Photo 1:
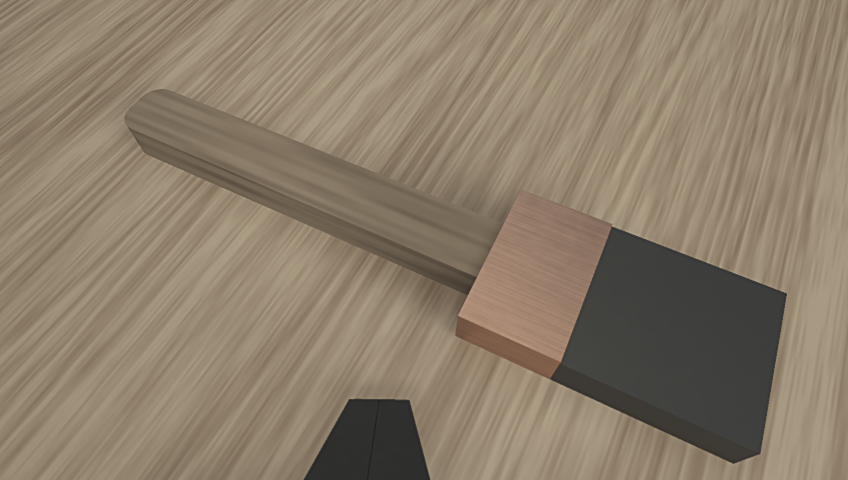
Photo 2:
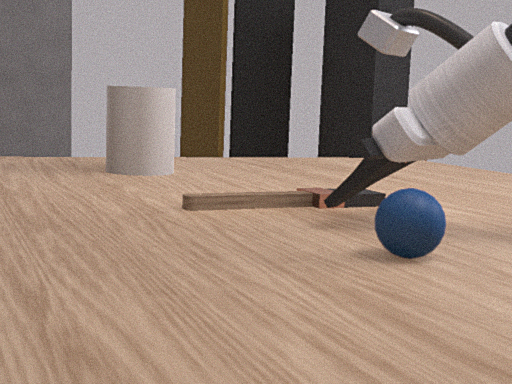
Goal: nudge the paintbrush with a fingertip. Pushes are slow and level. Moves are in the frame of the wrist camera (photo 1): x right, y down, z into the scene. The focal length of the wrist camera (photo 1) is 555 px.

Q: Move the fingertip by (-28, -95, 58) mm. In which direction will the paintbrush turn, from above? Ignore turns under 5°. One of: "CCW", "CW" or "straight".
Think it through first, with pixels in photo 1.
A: The push goes from (379, 410) to (311, 71).
In photo 1, it goes mostly up.
The center of mass is at (470, 253).
The push's line passes left of the center of mass.
Pushing up, left of the center of mass, turns it clockwise.
Answer: CW

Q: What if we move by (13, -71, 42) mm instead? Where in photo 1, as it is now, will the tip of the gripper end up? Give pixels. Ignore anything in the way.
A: (433, 135)
